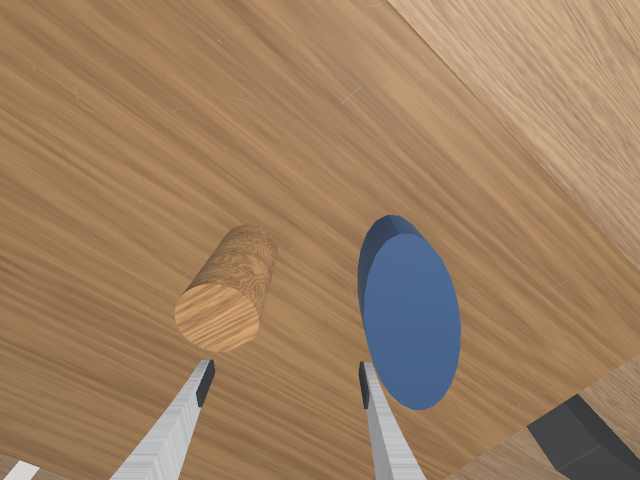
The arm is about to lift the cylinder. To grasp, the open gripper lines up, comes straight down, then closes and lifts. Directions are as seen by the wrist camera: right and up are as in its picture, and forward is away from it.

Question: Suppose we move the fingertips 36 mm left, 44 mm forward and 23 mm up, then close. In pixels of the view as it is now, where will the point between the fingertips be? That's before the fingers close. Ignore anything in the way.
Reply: [237, 298]

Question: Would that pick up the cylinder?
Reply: Yes
